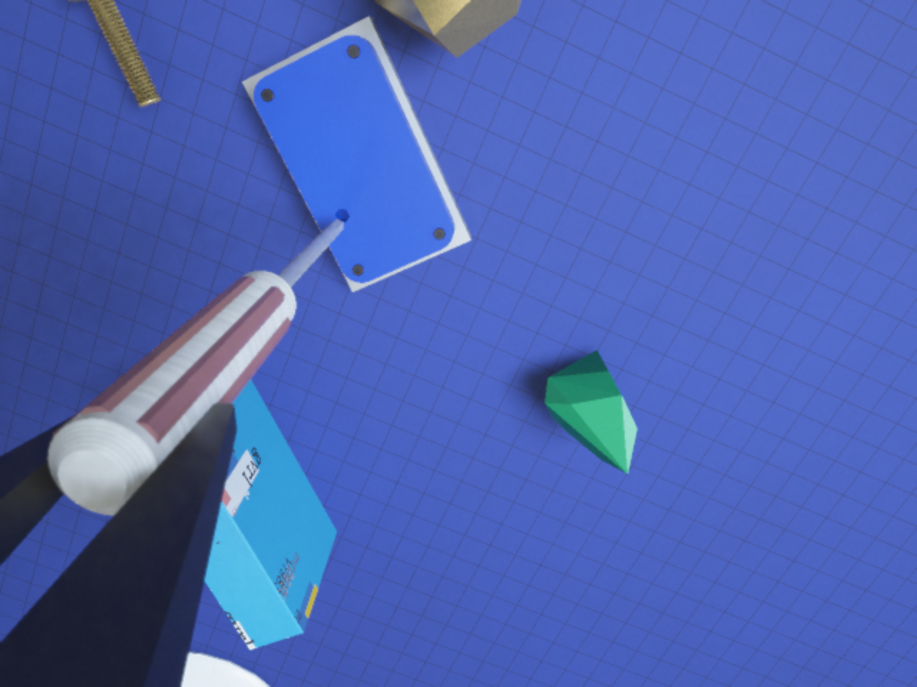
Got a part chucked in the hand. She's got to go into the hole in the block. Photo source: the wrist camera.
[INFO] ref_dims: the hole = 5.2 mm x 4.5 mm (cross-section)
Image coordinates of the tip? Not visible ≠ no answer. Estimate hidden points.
(337, 225)
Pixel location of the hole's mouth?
(342, 215)
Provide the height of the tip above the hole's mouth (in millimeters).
3.2
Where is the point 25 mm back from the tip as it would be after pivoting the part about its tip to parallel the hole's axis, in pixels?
(321, 242)
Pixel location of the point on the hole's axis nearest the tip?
(340, 217)
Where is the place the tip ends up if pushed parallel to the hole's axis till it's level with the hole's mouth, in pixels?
(339, 223)
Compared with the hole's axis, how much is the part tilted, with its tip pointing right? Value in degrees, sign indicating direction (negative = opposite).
0.0
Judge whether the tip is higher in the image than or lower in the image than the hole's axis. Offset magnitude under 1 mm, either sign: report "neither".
Lower
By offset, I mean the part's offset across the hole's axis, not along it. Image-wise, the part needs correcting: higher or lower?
Higher
